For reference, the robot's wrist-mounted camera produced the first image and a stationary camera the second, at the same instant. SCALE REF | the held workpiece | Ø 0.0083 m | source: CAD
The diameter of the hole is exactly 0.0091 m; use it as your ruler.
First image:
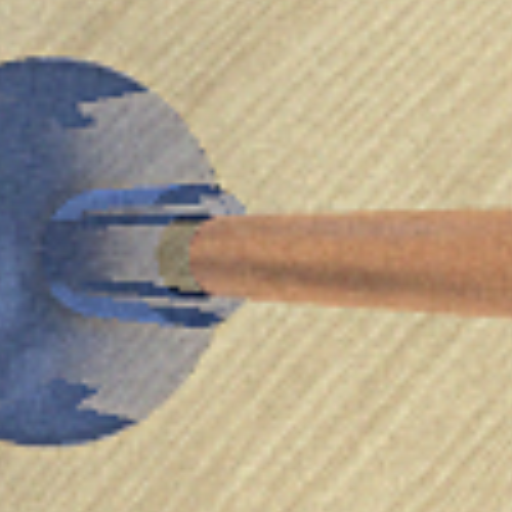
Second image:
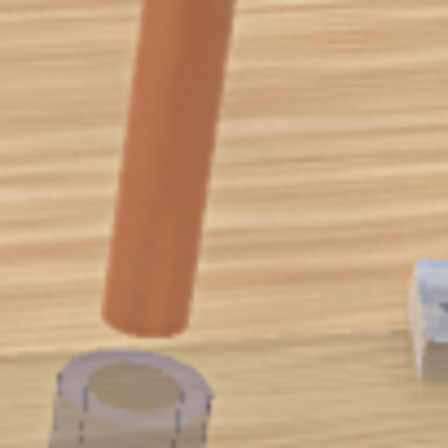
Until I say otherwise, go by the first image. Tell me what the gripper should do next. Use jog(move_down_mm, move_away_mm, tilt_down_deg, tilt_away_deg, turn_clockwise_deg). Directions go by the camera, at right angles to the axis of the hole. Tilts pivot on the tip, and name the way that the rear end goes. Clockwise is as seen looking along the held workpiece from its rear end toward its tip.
jog(0.0, 0.0, 0, 0, 0)
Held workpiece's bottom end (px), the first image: (226, 256)
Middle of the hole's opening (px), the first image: (196, 255)
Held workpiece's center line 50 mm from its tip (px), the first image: (493, 263)
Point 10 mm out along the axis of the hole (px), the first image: (235, 256)
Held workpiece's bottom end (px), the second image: (144, 316)
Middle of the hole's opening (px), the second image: (134, 387)
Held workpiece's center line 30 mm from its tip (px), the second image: (186, 23)
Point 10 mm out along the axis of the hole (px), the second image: (148, 294)
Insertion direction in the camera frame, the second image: [-0.09, 0.83, 0.55]
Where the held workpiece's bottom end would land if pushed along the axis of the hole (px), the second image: (134, 387)
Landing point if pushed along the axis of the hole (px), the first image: (196, 255)
